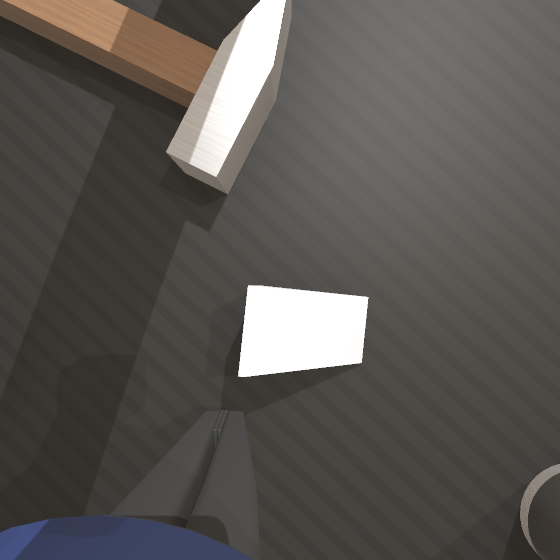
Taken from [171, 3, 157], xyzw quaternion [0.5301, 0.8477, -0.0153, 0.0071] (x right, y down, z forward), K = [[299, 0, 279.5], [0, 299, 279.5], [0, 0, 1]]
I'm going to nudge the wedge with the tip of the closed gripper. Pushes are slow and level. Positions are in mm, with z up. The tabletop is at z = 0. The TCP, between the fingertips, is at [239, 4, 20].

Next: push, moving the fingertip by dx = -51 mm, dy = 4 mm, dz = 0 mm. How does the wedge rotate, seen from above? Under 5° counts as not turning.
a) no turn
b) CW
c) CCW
b

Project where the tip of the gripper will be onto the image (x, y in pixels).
[281, 325]

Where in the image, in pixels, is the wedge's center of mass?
[294, 325]
